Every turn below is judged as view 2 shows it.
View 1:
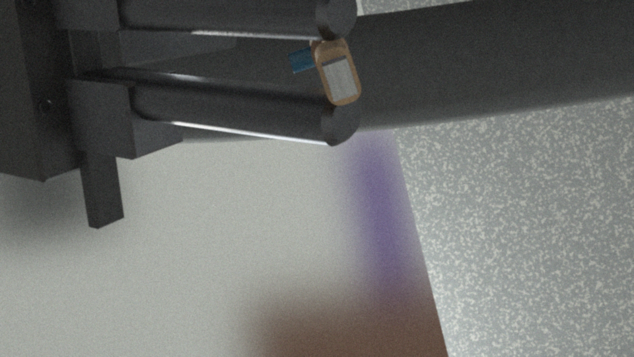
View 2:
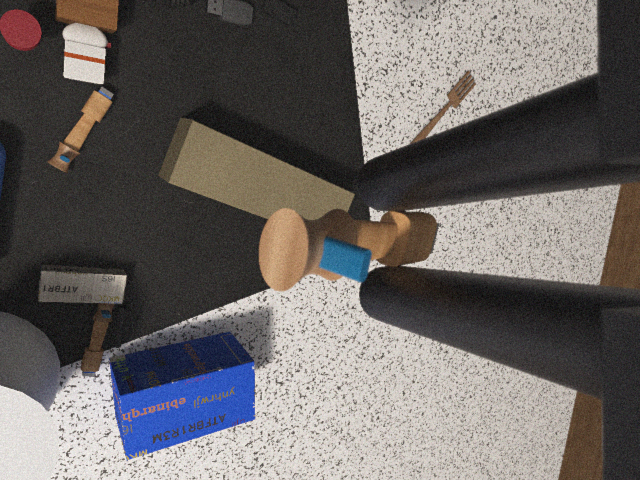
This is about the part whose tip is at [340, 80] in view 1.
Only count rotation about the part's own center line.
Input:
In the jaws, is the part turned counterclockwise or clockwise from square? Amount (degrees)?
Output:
Clockwise, 16 deg

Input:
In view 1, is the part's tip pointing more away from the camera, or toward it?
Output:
Toward

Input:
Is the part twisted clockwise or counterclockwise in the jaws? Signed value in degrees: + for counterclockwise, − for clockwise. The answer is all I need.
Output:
-16
